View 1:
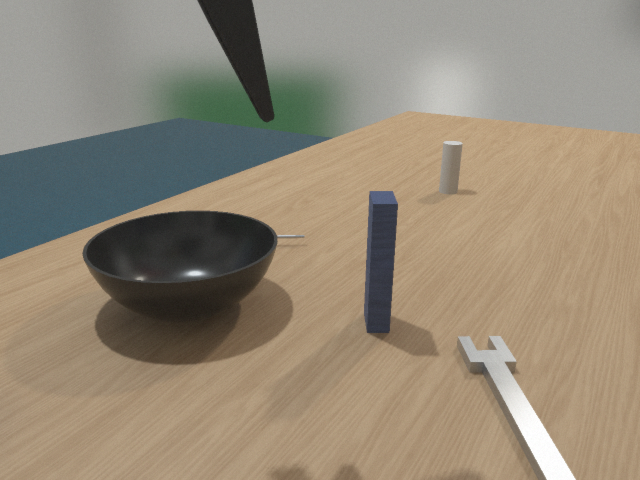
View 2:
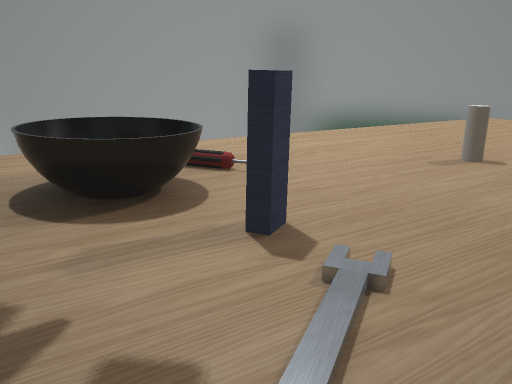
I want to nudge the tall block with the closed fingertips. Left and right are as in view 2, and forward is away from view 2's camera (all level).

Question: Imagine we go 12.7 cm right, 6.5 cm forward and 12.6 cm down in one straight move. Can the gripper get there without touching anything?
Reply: No
